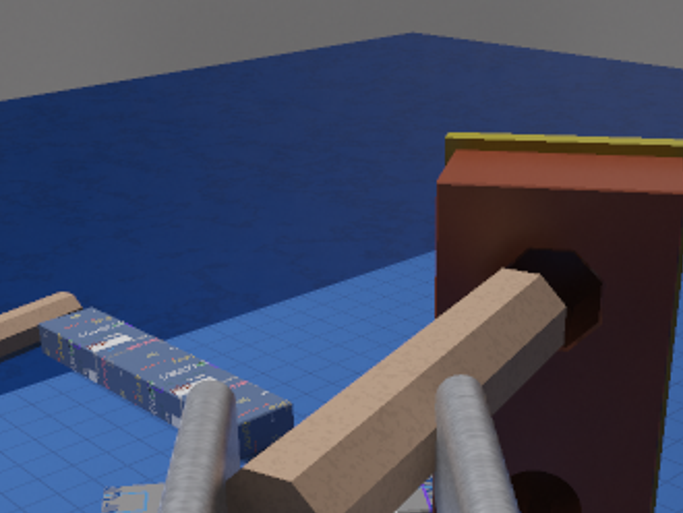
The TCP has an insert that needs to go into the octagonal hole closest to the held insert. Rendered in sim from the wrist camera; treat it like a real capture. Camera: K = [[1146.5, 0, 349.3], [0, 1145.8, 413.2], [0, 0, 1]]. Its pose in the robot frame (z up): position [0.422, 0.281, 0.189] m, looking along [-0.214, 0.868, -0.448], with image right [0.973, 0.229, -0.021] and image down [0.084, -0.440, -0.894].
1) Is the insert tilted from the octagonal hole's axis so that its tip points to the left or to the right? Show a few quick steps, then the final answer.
Tip at [519, 317]
50 mm back along its center line: [381, 436]
If it were straight, that would be at [482, 451]
The difference has a component of 102.5 px to the left
At about 7.21 px/mm, that's 102.5 / 7.21 = 14.2 mm
Its rear end leans asin(14.2 / 50) = 16° that way, so its tip points to the right
So: right
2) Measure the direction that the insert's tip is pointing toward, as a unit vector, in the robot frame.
[0.29, 0.96, 0.01]
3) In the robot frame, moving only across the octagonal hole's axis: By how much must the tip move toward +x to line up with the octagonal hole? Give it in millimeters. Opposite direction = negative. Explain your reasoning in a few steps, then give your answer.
Move to the right ≈ 4.3 mm, along [0.98, 0.00, -0.17]
Move away from the viewer ≈ -0.4 mm, along [-0.17, 0.00, -0.98]
x: 4.3 × 0.98 + -0.4 × -0.17 = 4.3 mm
So: 4.3
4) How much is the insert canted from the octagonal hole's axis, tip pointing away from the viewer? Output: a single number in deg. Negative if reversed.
-3
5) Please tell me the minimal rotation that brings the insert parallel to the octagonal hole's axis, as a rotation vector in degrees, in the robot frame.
[0, 0, 17]
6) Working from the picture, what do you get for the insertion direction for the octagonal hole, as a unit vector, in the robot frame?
[0.00, 1.00, 0.00]
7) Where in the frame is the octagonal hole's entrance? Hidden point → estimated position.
[548, 300]
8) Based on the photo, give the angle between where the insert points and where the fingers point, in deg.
31
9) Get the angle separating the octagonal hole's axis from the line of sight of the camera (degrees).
21
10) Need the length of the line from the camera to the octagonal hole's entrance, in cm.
21.2 cm
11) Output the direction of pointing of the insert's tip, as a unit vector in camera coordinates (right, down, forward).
[0.50, -0.40, 0.77]
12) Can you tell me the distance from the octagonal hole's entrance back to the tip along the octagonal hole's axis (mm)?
9.9
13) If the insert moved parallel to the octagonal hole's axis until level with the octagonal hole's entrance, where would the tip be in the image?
[524, 297]
